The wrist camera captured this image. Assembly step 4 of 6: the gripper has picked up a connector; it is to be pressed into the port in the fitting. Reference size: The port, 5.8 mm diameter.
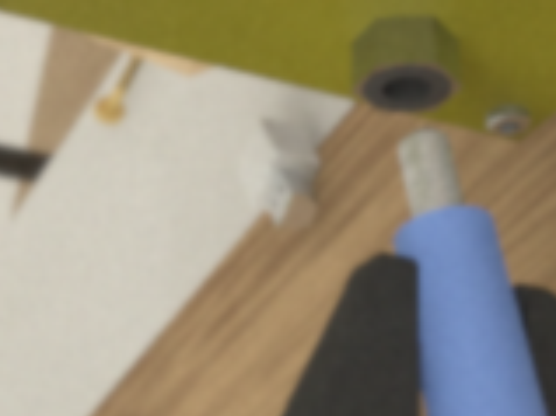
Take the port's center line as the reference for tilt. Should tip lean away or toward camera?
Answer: toward
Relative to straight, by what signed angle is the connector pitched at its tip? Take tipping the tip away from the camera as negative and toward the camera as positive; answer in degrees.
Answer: -4°
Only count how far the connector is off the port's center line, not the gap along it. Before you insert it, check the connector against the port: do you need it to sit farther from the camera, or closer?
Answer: Farther
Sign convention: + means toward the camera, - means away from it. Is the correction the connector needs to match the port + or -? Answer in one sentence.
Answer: The correction is -.
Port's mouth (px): (406, 89)
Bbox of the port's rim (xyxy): [381, 75, 432, 102]
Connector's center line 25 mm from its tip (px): (476, 373)
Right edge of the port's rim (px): (432, 87)
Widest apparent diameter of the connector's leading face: 36 px
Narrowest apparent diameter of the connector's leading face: 19 px
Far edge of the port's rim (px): (407, 102)
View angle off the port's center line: 59°
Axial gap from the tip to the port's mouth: 7.7 mm
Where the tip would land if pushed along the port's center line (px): (419, 76)
